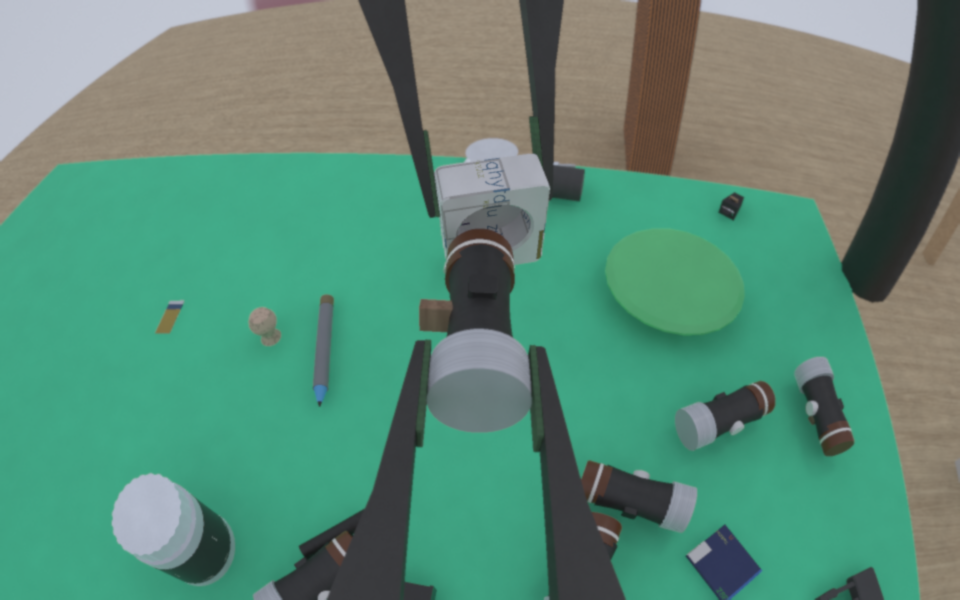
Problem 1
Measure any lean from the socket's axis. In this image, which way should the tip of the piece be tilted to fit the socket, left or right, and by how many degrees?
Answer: Left, 8 degrees

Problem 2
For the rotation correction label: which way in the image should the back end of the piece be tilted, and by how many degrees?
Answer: Right, 8°

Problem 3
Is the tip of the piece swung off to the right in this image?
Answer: Yes.

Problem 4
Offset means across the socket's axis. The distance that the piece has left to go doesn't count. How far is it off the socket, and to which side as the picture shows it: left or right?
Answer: 7.2 mm to the left

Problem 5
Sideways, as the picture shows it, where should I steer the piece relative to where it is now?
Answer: Further right

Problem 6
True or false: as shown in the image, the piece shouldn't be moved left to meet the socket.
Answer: True

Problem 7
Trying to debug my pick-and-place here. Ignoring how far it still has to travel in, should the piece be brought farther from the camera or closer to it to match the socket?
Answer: Closer

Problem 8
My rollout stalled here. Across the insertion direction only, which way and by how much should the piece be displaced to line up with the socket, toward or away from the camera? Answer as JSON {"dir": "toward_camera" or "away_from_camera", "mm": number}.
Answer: {"dir": "toward_camera", "mm": 2.9}

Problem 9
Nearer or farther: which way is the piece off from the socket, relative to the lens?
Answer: Farther

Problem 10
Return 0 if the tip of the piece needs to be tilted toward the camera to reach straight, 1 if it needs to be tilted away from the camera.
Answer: 0
